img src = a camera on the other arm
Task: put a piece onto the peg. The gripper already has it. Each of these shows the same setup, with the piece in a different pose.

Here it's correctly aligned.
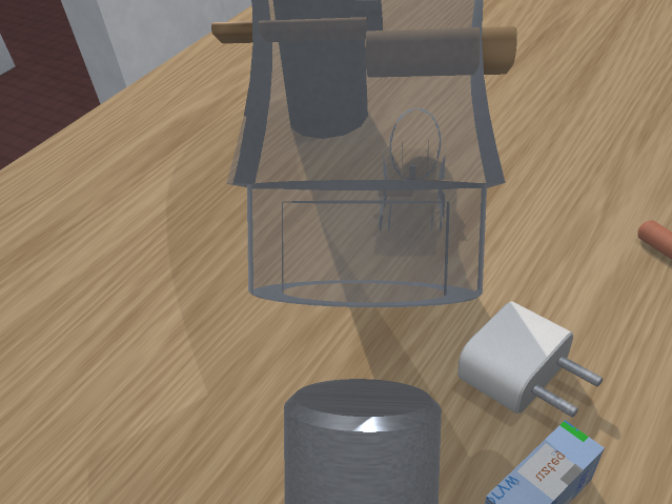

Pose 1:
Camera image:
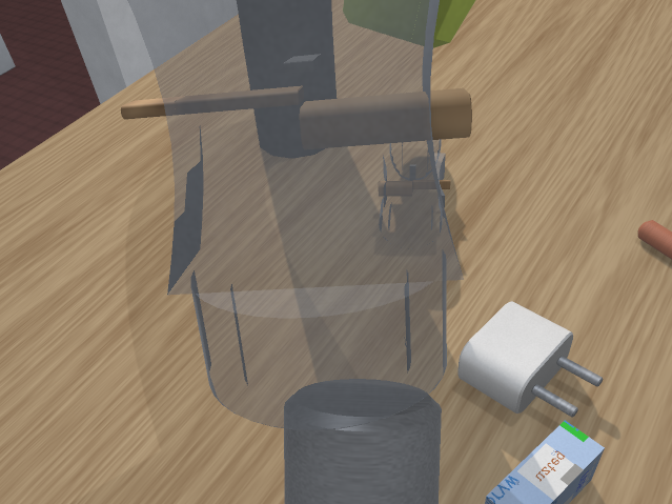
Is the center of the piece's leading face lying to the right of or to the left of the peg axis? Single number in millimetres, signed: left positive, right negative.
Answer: 4.9
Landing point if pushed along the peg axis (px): [326, 403]

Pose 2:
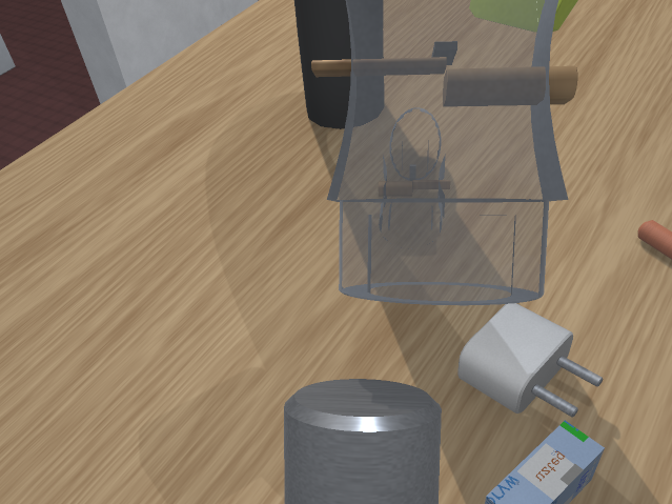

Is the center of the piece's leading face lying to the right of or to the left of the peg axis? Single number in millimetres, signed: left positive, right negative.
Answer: -10.9
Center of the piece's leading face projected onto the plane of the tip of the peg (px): [435, 372]

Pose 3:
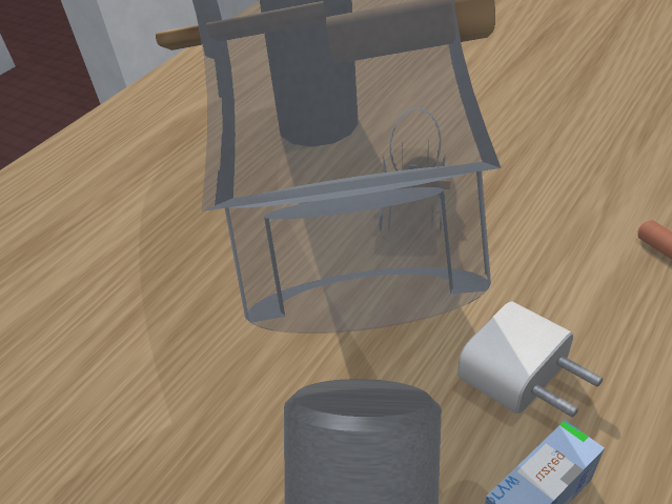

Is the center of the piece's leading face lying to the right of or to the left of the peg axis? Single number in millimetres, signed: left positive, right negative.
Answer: -0.2
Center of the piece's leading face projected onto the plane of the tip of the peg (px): [363, 406]

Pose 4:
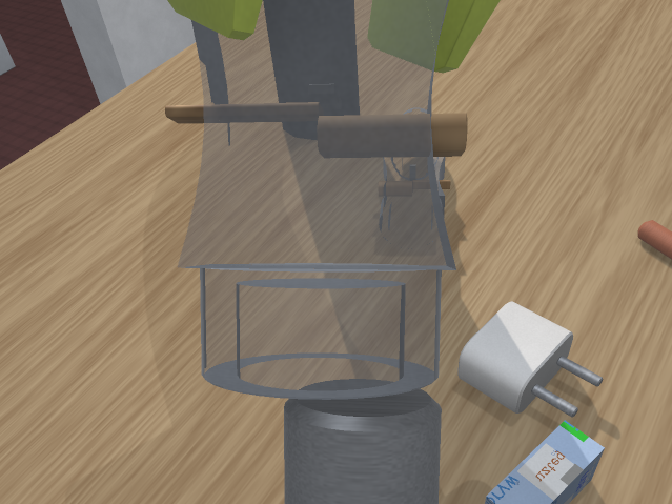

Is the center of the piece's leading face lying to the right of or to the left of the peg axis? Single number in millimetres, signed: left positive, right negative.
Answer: 5.9
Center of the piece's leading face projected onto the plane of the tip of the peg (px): [320, 402]

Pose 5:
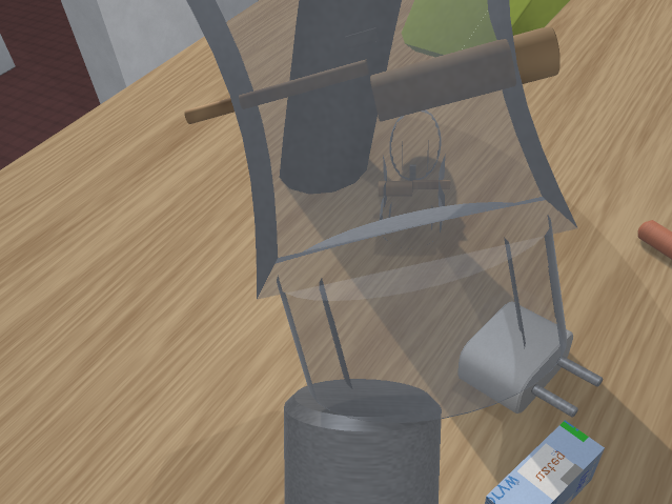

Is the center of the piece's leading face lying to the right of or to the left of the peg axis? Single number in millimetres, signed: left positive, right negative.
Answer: -8.9
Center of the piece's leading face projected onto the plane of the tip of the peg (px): [429, 418]
